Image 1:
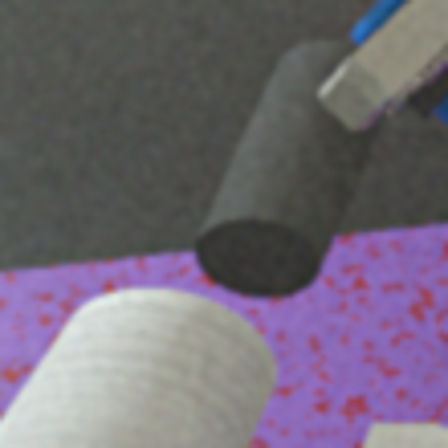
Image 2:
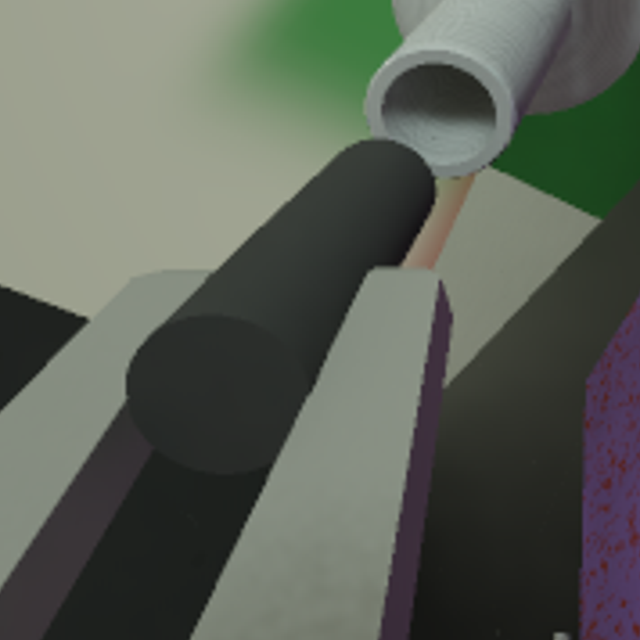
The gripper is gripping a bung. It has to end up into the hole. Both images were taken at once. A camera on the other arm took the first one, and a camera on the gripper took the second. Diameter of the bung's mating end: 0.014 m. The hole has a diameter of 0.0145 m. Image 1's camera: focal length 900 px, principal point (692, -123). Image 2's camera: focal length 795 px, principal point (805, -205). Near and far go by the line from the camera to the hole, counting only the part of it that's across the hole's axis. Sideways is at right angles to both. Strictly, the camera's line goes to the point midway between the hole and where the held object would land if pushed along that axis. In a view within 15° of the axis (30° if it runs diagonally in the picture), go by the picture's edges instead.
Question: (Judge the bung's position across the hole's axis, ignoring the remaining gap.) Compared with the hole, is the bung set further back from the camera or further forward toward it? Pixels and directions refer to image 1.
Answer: Further forward
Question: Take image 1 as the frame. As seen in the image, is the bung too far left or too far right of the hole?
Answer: Too far right
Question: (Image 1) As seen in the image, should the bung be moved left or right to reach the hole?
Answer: Left
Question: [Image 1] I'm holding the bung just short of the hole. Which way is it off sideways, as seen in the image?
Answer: Right.
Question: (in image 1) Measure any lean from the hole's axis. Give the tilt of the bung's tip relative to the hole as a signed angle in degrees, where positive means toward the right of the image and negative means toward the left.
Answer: +3°
